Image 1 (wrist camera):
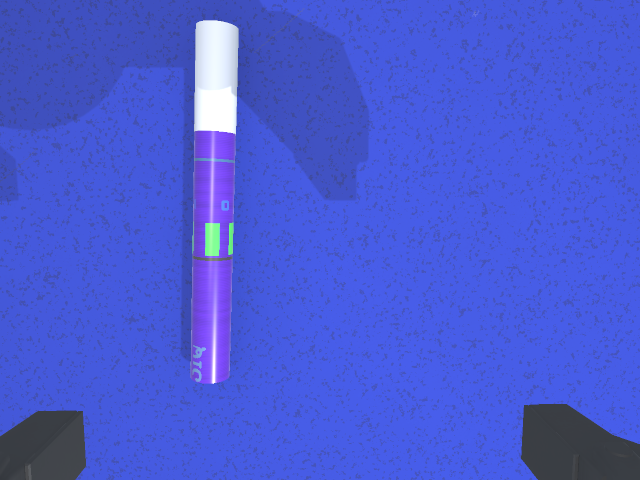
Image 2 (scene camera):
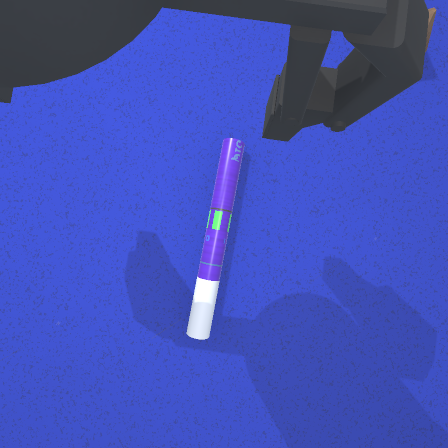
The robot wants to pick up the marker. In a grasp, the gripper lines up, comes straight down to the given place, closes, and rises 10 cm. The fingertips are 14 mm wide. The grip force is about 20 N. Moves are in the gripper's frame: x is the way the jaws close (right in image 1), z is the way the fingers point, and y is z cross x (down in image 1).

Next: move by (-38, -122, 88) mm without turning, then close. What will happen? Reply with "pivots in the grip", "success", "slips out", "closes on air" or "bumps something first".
success

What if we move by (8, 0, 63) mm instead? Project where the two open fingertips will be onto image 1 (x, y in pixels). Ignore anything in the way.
(186, 348) and (465, 345)

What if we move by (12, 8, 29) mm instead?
(171, 410) and (515, 406)

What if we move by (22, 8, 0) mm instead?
(181, 470) and (609, 462)

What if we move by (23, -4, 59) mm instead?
(226, 338) and (511, 336)

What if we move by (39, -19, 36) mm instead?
(261, 318) and (592, 315)
